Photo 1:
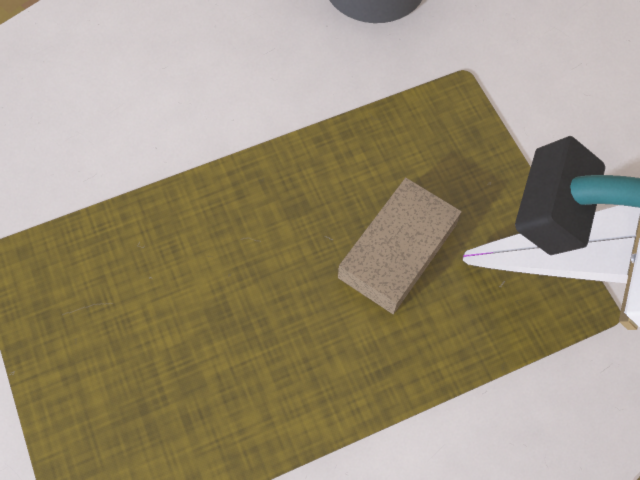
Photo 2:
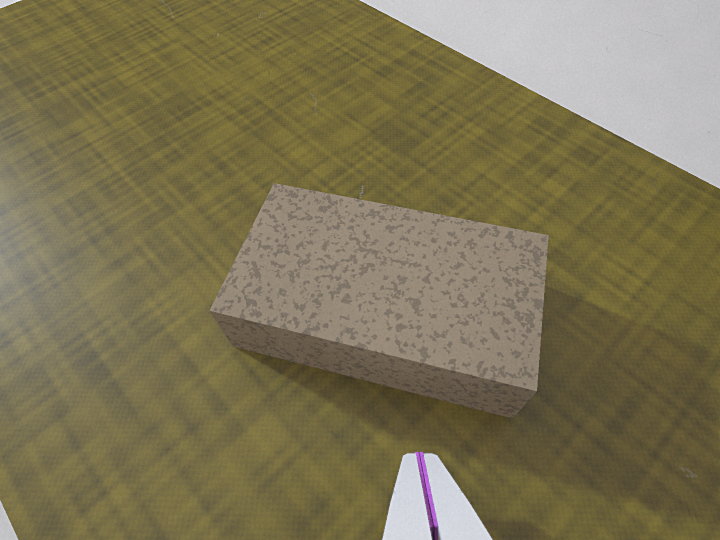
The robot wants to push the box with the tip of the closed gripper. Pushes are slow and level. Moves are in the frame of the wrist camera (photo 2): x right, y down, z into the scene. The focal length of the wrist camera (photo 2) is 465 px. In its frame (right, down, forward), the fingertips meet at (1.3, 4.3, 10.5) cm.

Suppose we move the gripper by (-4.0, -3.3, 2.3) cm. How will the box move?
It slides, and turns clockwise by about 15° (seen from above).

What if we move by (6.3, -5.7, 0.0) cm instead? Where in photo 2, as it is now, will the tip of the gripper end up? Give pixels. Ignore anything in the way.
(700, 206)
